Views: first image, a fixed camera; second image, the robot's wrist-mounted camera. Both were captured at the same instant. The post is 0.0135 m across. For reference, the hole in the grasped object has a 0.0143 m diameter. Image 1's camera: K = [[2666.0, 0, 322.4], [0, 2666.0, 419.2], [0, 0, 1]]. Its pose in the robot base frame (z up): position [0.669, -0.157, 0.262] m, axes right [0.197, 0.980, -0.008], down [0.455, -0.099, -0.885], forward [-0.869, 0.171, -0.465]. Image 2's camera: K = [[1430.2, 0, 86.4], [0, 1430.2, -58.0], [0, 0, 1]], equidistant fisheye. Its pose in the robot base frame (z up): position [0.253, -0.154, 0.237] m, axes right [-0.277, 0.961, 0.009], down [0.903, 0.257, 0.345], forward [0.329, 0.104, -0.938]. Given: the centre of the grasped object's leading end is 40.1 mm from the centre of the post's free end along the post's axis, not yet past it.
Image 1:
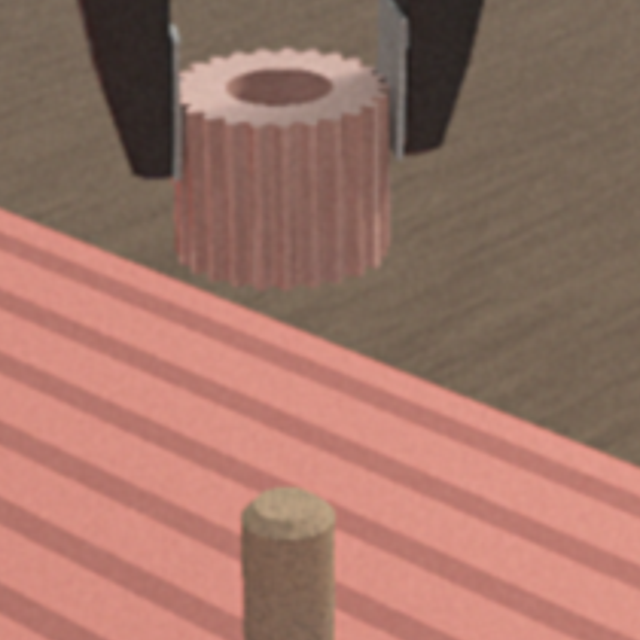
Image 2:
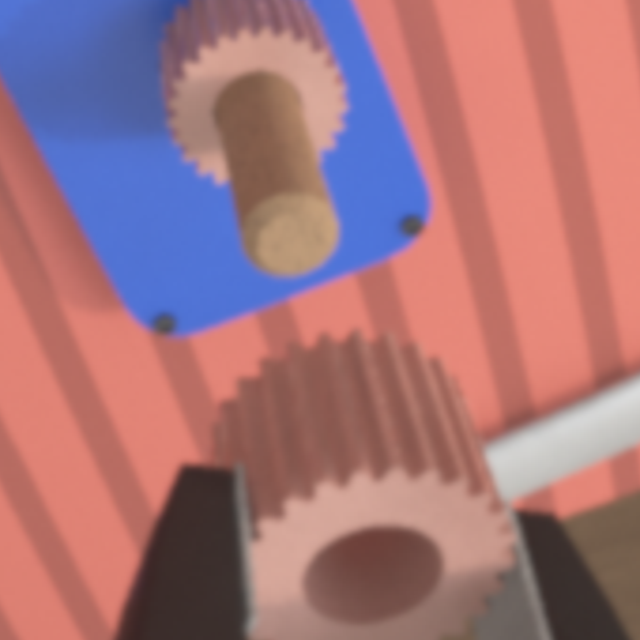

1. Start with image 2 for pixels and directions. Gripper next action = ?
It's lined up and straight, so guide it straight on.
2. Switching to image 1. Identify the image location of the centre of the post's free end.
(287, 503)
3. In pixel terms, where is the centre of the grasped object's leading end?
(282, 245)
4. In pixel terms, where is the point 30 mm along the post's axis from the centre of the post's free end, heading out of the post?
(283, 313)
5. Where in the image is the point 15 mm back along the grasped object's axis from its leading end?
(280, 142)
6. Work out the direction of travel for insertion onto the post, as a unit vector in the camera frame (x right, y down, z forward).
[0.01, 0.89, 0.47]
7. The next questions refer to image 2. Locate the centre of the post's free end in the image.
(292, 243)
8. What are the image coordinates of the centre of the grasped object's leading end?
(339, 433)
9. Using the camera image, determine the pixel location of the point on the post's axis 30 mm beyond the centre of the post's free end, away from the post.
(326, 378)
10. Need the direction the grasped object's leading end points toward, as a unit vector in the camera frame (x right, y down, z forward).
[-0.01, -0.34, 0.94]
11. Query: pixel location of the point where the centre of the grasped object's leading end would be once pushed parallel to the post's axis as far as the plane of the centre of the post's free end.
(291, 243)
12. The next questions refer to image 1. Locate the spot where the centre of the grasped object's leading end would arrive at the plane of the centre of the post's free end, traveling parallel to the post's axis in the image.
(286, 503)
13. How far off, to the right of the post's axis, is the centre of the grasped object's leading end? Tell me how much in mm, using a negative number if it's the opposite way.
0.0
